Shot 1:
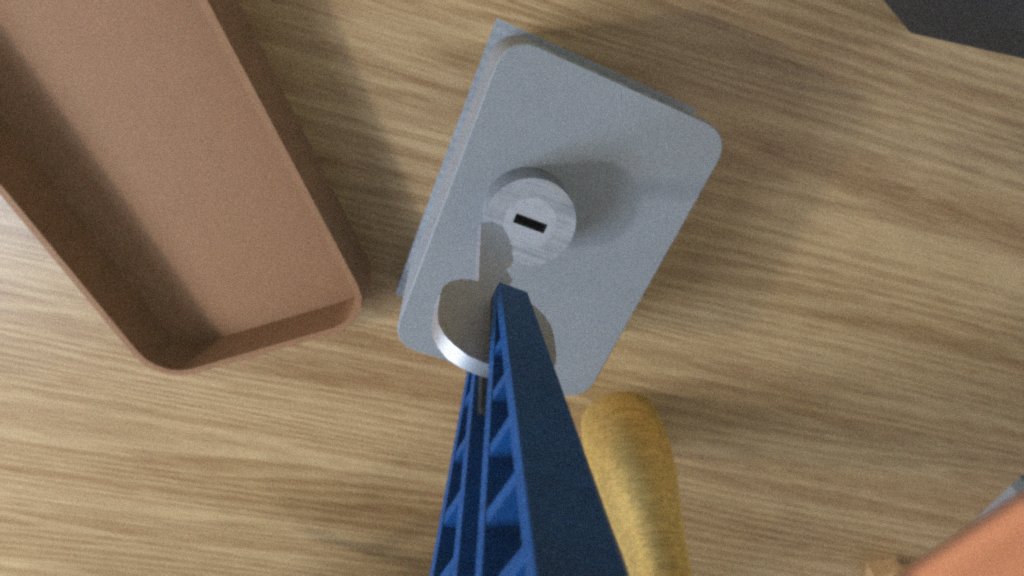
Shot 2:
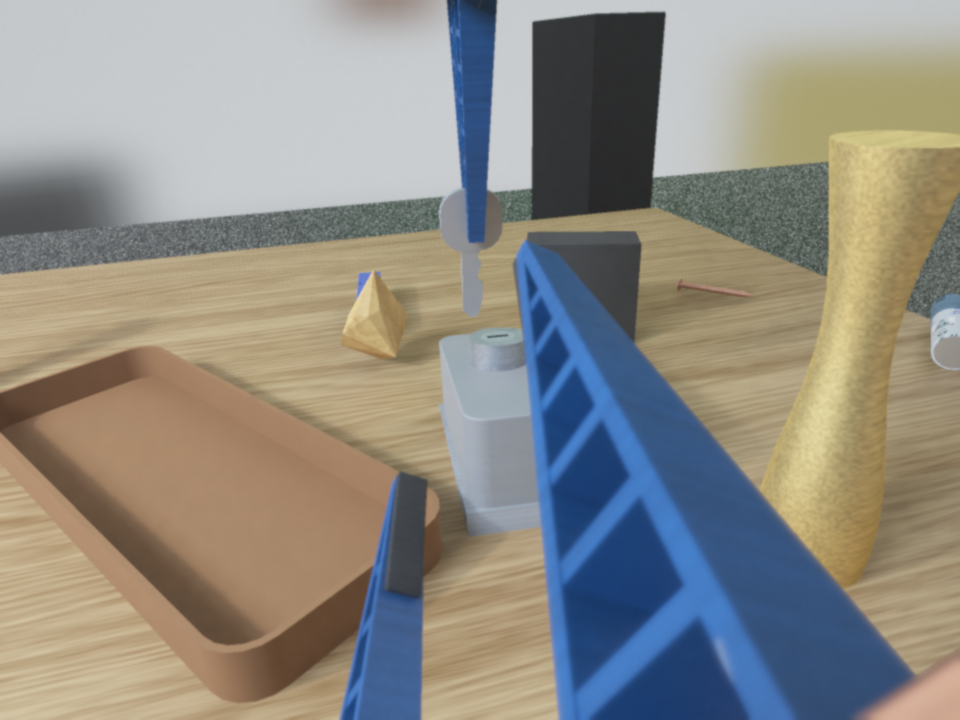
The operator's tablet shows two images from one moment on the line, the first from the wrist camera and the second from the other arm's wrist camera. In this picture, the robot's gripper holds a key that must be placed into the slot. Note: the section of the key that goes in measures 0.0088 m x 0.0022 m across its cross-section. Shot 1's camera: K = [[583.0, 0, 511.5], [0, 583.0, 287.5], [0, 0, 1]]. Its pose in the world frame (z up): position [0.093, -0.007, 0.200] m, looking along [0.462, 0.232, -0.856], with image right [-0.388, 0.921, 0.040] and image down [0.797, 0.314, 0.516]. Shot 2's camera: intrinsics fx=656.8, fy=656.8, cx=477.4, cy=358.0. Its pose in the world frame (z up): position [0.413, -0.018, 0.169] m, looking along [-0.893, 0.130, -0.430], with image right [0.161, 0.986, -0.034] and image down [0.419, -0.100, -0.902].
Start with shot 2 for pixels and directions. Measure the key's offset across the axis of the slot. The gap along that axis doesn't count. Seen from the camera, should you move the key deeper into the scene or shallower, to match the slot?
Deeper
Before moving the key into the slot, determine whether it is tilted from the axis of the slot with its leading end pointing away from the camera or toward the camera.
Away
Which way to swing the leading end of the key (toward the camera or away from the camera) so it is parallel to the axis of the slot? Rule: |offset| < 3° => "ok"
Toward
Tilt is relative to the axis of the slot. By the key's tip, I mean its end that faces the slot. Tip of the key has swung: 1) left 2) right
1
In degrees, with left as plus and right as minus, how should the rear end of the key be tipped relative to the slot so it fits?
+2°
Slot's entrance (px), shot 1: [530, 223]
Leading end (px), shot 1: [495, 227]
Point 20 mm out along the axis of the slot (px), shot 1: [538, 251]
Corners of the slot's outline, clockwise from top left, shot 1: [516, 213], [547, 224], [543, 233], [512, 222]
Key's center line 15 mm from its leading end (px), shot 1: [495, 257]
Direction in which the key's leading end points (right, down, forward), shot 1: [-0.02, -0.57, 0.82]
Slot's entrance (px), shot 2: [497, 336]
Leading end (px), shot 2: [473, 315]
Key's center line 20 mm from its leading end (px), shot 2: [472, 272]
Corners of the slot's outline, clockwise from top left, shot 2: [486, 336], [507, 334], [509, 336], [487, 338]
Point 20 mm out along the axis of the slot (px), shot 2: [496, 292]
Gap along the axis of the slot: 0.0107 m
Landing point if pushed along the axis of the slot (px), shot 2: [474, 339]
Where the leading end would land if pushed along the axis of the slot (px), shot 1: [493, 213]
